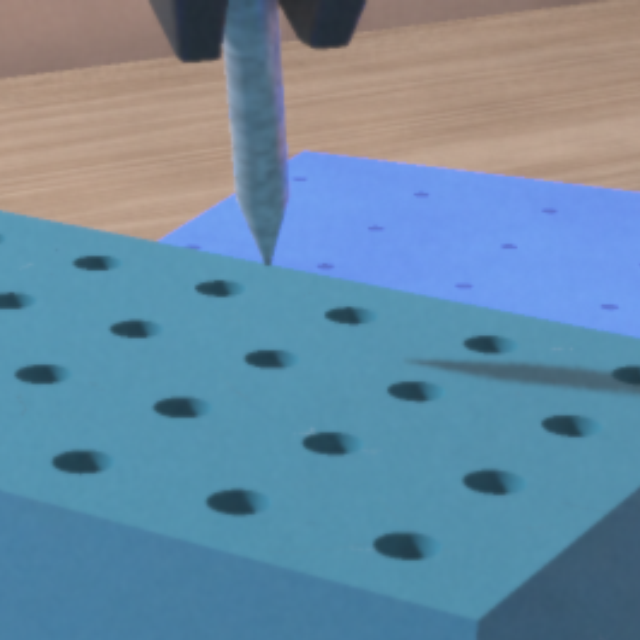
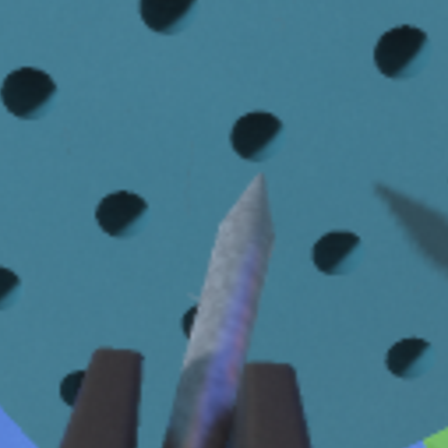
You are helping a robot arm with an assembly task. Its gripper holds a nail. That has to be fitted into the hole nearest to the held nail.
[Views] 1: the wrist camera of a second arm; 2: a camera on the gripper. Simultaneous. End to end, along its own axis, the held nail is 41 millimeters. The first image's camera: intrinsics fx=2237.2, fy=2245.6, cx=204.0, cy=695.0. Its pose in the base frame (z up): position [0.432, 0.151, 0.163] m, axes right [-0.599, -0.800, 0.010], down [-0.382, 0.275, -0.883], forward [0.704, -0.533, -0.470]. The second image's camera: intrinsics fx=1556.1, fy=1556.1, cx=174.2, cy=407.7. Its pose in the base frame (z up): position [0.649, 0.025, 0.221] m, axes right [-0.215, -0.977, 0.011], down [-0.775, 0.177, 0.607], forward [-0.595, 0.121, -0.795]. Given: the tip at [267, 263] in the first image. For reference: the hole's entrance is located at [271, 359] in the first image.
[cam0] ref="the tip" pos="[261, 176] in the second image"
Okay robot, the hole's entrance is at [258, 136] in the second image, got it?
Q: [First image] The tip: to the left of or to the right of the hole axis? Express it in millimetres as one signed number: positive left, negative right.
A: 0.6
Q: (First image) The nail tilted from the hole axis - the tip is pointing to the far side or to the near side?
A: Far side
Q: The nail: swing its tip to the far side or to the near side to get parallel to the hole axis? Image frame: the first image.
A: Near side
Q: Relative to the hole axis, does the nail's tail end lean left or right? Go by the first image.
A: Left
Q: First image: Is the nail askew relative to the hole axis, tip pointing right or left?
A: Right
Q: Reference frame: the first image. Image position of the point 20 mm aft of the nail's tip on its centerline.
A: [253, 62]
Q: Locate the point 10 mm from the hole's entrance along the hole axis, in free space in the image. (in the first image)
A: [274, 250]
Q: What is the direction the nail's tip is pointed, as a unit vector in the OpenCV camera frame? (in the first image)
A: [0.08, 0.69, 0.72]
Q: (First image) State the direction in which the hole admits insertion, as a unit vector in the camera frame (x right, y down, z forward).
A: [-0.01, 0.88, 0.47]
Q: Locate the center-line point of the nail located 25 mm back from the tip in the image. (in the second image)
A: [205, 401]
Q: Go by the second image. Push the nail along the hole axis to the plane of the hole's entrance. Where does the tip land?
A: [255, 129]
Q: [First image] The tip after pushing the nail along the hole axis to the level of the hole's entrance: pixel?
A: [265, 356]
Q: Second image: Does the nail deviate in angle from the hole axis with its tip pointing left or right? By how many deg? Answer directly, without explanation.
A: Right, 14 degrees
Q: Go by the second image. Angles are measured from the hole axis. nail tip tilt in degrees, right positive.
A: 14
